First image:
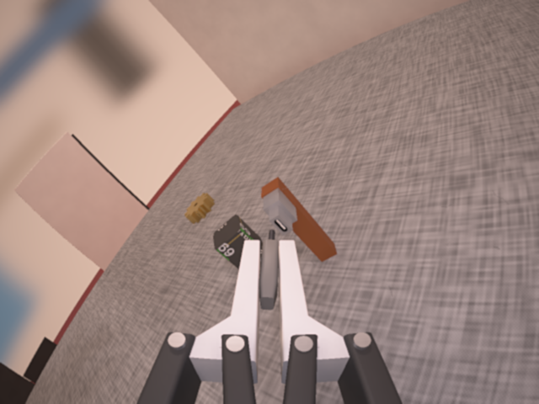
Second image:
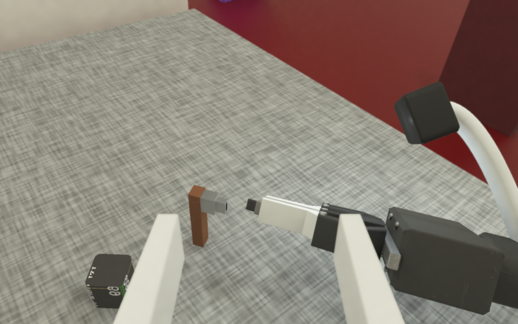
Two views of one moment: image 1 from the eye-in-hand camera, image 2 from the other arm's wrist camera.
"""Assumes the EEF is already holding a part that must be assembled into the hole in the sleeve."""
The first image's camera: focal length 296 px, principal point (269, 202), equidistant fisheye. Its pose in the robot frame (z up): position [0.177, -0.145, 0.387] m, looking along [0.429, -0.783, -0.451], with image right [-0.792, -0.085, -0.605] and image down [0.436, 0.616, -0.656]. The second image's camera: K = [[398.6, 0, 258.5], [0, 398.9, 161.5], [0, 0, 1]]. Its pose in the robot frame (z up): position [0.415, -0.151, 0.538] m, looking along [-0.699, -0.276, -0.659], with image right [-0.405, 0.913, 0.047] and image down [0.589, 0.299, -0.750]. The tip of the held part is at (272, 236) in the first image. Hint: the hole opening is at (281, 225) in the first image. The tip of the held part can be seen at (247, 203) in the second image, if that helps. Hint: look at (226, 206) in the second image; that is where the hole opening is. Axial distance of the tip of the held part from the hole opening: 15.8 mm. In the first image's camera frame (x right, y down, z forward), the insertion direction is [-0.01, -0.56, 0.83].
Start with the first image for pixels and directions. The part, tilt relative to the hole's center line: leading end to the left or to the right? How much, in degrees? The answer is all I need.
3° right
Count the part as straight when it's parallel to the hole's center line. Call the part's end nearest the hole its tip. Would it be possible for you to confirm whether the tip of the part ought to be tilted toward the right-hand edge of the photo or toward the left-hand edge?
It ought to be tilted toward the left-hand edge.
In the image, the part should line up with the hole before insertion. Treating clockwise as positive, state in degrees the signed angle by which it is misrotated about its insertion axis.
+37°
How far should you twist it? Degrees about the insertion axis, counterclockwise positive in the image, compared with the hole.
+37
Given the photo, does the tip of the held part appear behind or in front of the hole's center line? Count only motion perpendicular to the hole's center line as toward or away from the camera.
In front
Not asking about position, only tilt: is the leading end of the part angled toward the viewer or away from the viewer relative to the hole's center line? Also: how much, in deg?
1° toward
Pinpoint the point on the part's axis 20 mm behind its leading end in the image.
(269, 274)
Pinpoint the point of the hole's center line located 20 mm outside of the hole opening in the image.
(282, 256)
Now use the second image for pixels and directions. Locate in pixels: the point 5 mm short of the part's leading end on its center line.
(253, 205)
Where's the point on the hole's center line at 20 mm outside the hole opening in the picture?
(251, 213)
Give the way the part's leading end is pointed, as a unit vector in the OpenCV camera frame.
[-0.94, -0.24, 0.25]
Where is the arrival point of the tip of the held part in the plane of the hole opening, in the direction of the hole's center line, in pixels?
(226, 198)
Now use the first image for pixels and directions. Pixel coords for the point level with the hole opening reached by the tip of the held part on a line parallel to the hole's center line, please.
(271, 213)
